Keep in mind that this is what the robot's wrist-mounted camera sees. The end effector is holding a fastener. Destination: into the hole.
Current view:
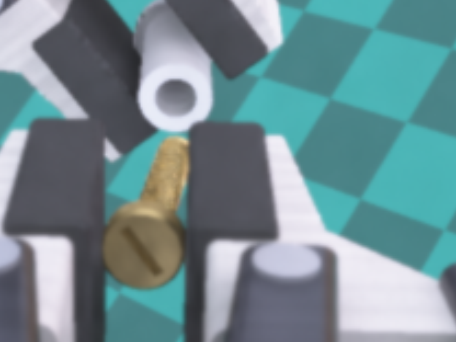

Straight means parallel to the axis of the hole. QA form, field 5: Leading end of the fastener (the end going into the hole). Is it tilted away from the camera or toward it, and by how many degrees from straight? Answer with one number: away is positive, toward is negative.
9°
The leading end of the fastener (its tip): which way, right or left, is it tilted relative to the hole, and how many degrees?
Right, 5°
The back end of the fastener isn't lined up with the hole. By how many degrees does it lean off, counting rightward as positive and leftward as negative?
-5°
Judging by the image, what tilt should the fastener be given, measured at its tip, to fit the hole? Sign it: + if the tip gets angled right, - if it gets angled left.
-5°
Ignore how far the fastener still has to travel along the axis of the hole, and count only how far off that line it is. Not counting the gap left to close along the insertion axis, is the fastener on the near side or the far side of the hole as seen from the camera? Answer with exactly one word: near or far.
near
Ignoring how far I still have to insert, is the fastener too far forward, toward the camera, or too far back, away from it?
It's too far forward.
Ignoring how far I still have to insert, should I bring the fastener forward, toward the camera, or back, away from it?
I should bring it back.
